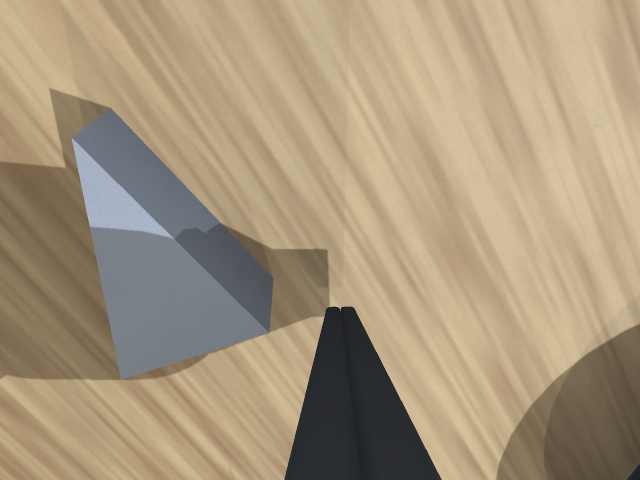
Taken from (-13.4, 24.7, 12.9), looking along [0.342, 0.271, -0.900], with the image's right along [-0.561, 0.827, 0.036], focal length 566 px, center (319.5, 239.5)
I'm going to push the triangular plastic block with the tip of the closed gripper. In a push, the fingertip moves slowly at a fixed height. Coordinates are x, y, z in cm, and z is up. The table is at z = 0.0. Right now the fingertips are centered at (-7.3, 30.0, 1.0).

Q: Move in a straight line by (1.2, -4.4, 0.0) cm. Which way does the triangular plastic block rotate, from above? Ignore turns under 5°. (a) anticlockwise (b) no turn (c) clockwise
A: c

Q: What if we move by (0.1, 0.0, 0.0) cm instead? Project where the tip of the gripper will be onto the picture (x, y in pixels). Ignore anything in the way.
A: (336, 323)

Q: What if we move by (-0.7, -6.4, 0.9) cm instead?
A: (101, 177)
